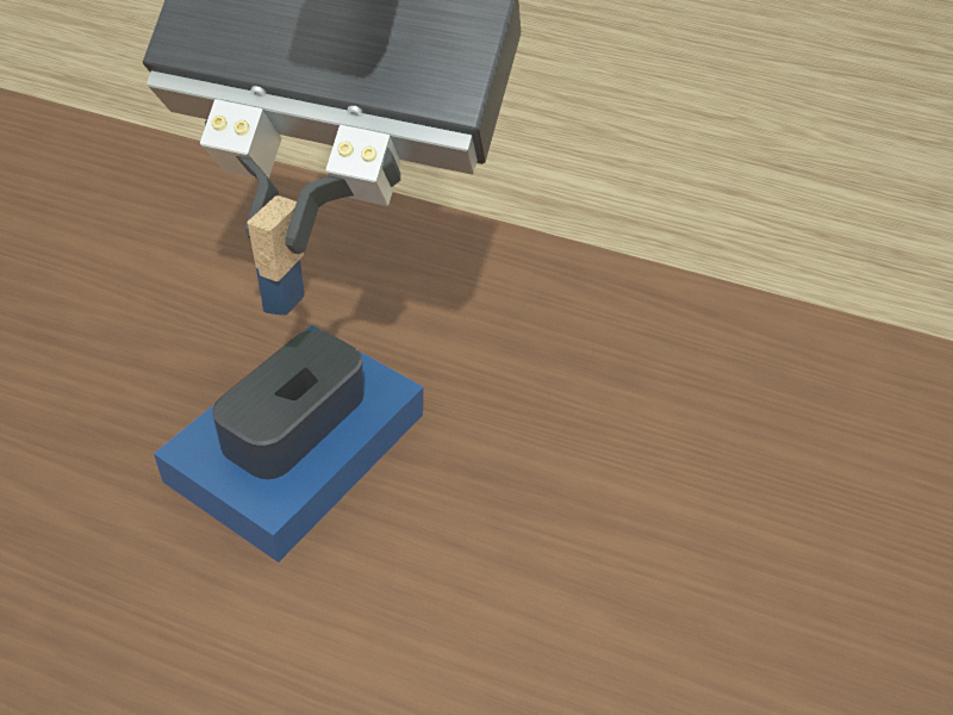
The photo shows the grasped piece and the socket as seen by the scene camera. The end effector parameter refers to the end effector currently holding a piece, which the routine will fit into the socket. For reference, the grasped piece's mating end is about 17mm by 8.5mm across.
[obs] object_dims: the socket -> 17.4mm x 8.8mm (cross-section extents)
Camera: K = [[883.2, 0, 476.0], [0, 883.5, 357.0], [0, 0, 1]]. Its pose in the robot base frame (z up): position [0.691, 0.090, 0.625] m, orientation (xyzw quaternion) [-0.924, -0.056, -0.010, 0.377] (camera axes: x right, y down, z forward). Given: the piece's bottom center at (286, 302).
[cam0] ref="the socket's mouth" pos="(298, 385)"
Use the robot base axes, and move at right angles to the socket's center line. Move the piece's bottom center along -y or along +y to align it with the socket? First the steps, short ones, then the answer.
Move right ≈ 0.6 mm, along [0.95, 0.32, 0.00]
Move farther from the camera ≈ -13.9 mm, along [-0.32, 0.95, 0.00]
y: 0.6 × 0.32 + -13.9 × 0.95 = -13.0 mm
Answer: -y
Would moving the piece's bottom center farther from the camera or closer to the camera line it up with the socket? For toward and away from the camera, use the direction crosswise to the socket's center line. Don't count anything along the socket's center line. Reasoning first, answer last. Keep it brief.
Bottom at (286, 302), socket at (298, 385)
Gap along the axis ≈ 29.2 mm
Pushed straight in, it lands at (293, 359)
Its miss has a component of 26.8 px farther from the camera
Scale that way ≈ 1.93 px/mm
Offset = 26.8 / 1.93 = 13.9 mm
Answer: closer
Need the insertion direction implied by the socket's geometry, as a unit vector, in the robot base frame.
[0.00, 0.00, -1.00]
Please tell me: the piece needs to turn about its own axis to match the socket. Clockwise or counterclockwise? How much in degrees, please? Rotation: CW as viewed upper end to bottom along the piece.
clockwise, 9°
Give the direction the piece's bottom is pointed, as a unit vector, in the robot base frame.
[0.01, 0.00, -1.00]
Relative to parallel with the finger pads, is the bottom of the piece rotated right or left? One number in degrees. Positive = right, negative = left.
1
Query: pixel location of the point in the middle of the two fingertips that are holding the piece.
(273, 245)
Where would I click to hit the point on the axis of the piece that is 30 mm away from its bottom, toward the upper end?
(276, 234)
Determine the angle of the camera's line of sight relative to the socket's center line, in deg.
43°
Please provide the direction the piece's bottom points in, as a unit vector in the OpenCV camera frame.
[-0.05, 0.70, 0.72]
